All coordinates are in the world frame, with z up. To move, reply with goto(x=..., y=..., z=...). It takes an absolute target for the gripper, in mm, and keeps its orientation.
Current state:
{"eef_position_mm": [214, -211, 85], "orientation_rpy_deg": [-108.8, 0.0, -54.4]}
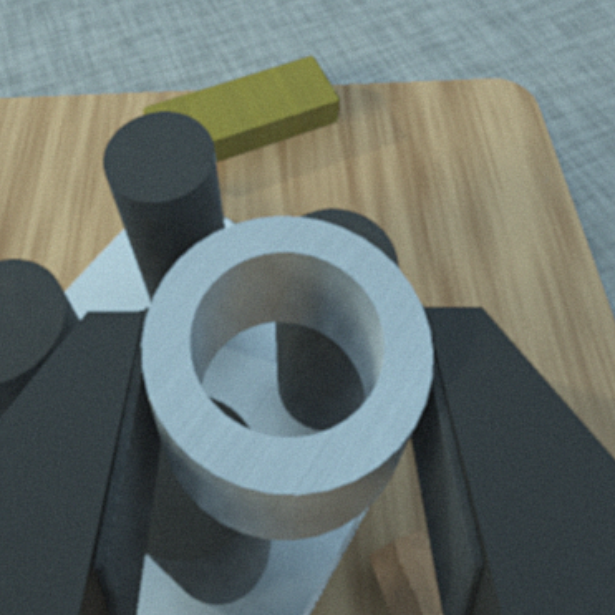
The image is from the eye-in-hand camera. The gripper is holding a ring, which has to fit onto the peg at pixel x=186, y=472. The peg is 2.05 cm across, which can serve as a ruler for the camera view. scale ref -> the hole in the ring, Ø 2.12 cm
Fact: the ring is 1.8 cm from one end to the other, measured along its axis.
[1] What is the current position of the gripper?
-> [214, -211, 85]

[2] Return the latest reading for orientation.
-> [-108.8, 0.0, -54.4]
